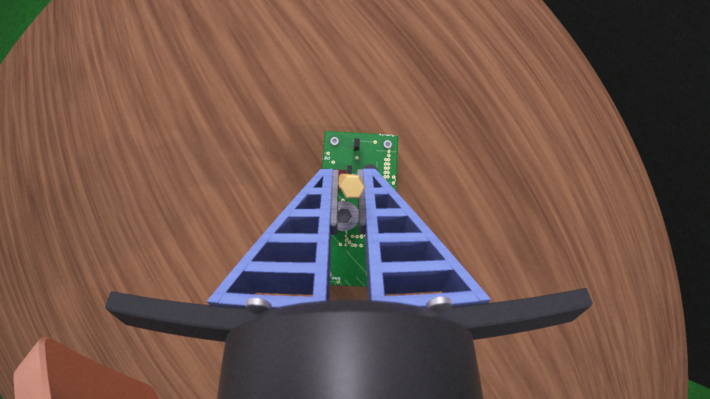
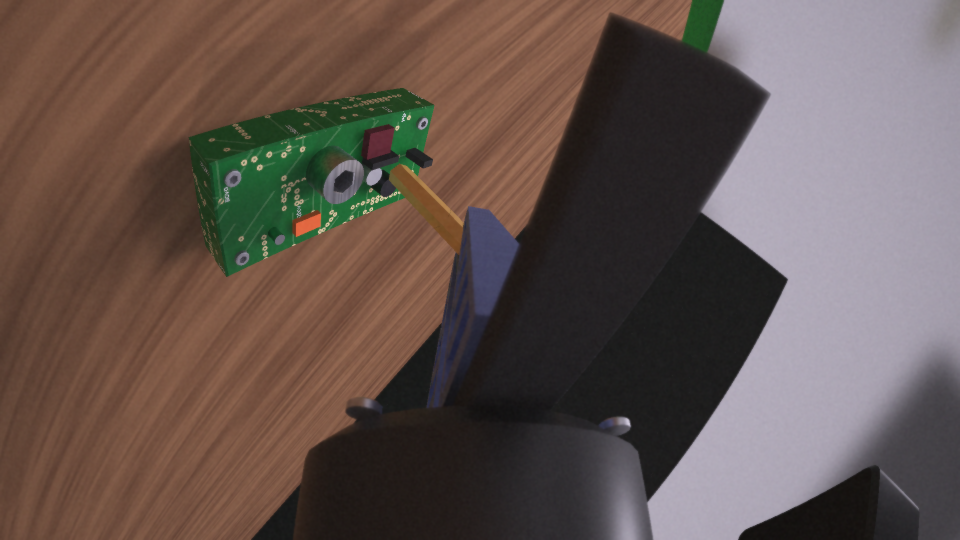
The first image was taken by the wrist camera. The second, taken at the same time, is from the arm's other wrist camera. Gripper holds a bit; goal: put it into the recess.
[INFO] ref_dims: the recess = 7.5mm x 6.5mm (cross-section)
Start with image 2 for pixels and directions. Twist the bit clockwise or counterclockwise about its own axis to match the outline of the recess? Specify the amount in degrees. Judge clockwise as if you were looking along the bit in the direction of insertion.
clockwise, 3 degrees
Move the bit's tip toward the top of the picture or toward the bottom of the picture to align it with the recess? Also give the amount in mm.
down, 11.3 mm
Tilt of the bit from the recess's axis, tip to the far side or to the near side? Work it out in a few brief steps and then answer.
Tip at [397, 172]
20 mm back along its center line: [437, 213]
If it were straight, that would be at [446, 207]
The difference has a component of 2.3 px to the near side
At about 1.75 px/mm, that's 2.3 / 1.75 = 1.3 mm
Its tail end leans asin(1.3 / 20) = 4° that way, so its tip points to the far side
So: far side
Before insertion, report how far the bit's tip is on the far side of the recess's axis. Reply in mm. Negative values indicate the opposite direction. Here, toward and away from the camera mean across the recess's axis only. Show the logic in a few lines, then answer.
Tip at [397, 172], recess at [344, 182]
Gap along the axis ≈ 4.3 mm
Pushed straight in, it lands at [387, 165]
Its miss has a component of 24.3 px to the far side
Scale that way ≈ 2.17 px/mm
Offset = 24.3 / 2.17 = 11.2 mm
So: 11.2
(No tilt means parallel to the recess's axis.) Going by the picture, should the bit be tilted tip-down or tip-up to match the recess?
tip-down
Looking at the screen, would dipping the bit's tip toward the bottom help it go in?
Yes
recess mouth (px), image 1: [344, 215]
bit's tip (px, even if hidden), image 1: [344, 180]
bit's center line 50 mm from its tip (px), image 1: [350, 185]
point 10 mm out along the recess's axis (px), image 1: [343, 215]
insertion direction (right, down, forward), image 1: [-0.02, 0.05, 1.00]
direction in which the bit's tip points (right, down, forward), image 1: [-0.07, -0.09, 0.99]
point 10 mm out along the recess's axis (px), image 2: [366, 200]
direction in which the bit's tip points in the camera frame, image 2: [-0.64, -0.67, 0.38]
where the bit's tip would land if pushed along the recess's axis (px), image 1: [344, 181]
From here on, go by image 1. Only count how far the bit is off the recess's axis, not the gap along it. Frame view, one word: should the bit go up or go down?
down
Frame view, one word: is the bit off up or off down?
up
